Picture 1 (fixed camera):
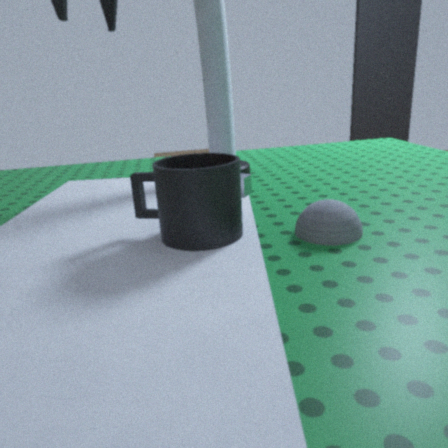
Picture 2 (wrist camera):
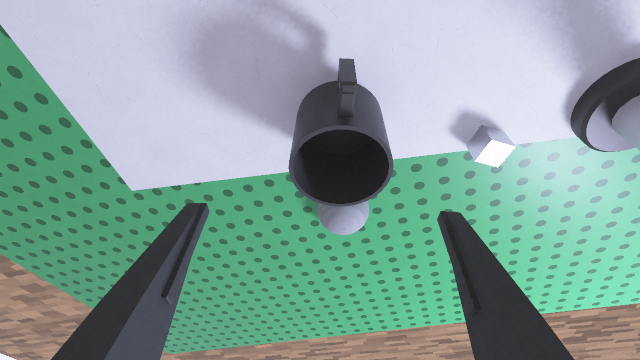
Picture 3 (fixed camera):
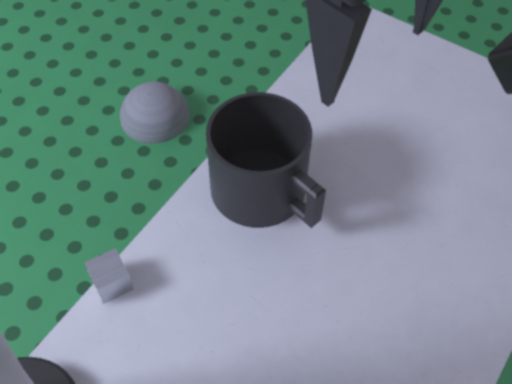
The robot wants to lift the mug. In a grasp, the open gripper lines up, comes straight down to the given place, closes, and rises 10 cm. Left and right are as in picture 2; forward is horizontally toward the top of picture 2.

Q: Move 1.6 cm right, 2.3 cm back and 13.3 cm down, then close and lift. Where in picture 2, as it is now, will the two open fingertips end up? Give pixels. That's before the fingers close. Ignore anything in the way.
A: [293, 95] and [404, 98]

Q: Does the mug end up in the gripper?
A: No.

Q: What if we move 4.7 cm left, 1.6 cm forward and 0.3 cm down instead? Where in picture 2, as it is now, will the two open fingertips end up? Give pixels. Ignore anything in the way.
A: [58, 163] and [302, 171]

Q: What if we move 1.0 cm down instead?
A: [216, 187] and [431, 194]

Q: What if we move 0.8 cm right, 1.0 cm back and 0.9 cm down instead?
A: [242, 208] and [446, 215]

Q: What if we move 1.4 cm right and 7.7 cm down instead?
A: [278, 103] and [428, 107]
